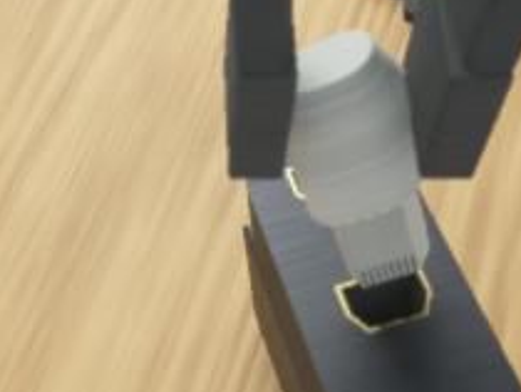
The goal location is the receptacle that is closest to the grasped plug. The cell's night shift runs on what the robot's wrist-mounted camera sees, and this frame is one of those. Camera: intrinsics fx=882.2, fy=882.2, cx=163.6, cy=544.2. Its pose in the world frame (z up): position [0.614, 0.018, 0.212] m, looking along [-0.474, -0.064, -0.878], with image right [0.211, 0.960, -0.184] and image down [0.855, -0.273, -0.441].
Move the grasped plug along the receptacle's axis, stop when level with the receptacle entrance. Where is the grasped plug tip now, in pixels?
(387, 281)
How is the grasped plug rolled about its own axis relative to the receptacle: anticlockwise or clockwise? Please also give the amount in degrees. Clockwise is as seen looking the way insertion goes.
13° clockwise
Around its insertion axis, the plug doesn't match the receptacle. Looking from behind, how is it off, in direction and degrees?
Clockwise by 13°
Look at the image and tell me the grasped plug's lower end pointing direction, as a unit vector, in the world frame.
[0.14, 0.23, -0.96]
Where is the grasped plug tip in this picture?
(388, 258)
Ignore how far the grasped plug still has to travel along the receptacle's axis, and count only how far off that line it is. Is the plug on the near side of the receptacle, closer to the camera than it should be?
No
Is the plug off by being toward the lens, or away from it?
Away from the lens, 4.0 mm.
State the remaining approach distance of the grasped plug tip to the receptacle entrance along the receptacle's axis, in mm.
5.9 mm
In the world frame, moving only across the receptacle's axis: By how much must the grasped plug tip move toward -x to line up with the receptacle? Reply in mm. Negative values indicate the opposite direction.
-3.7
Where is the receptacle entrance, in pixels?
(386, 298)
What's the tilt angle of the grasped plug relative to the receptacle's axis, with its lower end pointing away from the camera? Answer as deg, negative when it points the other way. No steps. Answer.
-3
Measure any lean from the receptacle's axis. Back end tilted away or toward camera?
away
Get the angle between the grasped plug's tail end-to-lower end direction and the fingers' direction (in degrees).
27
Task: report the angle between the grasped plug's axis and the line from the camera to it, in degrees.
49
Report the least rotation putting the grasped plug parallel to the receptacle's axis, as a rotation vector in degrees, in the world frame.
[-13, 8, 0]
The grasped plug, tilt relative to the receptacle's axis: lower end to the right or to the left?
right
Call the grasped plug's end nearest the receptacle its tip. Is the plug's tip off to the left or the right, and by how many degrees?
The right, 16°
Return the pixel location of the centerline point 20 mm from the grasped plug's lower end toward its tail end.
(359, 166)
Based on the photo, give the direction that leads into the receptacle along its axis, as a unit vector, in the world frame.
[0.00, 0.00, -1.00]
